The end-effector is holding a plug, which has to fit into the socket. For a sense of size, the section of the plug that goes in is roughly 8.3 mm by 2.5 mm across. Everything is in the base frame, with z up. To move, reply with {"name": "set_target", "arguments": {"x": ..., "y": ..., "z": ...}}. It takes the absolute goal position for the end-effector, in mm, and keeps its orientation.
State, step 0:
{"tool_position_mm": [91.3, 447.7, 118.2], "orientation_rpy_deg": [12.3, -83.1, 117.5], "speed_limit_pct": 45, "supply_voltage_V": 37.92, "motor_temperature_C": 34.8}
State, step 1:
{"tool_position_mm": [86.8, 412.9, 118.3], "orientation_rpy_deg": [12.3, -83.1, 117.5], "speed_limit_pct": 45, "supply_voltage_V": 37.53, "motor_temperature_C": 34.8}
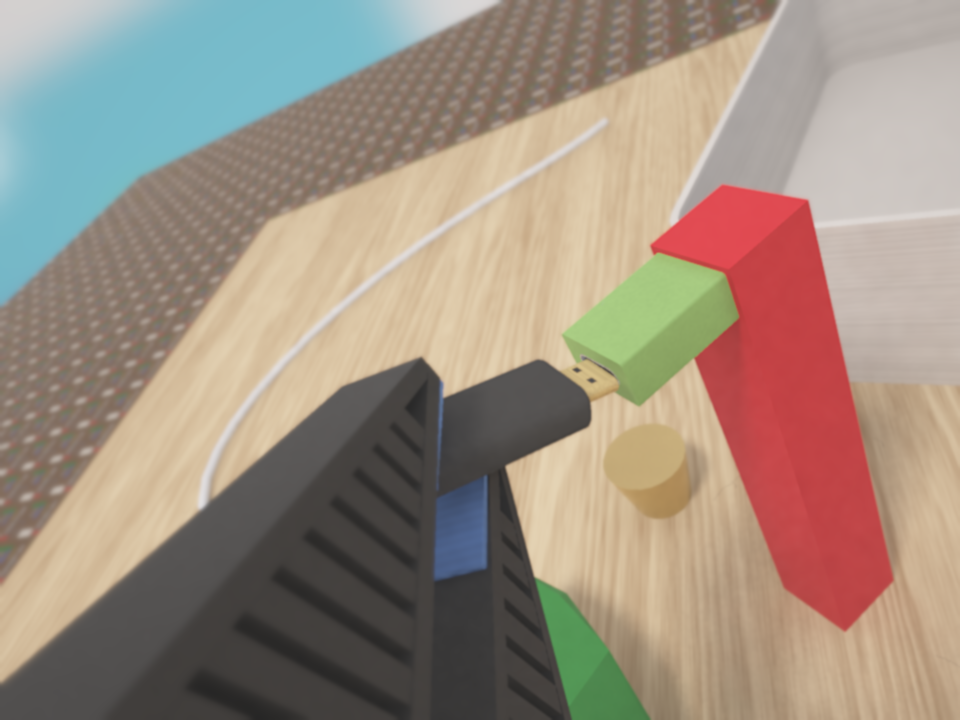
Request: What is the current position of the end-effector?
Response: [86.8, 412.9, 118.3]
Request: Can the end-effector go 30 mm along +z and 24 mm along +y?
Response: {"name": "set_target", "arguments": {"x": 86.8, "y": 436.9, "z": 148.3}}
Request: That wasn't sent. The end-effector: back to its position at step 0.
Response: {"name": "set_target", "arguments": {"x": 91.3, "y": 447.7, "z": 118.2}}
